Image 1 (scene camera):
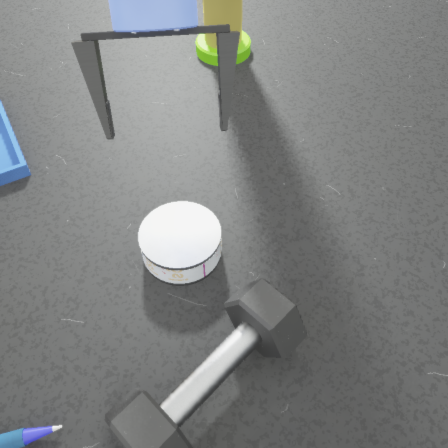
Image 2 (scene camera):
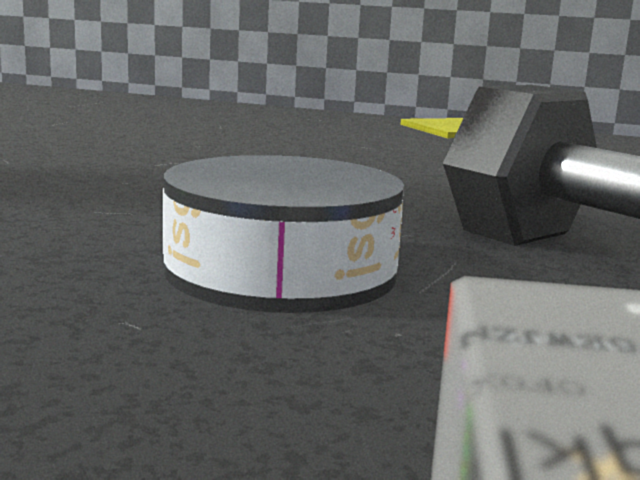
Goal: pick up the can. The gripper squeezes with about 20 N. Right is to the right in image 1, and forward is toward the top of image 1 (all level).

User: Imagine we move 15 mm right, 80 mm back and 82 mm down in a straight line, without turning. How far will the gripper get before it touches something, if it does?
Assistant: All the way
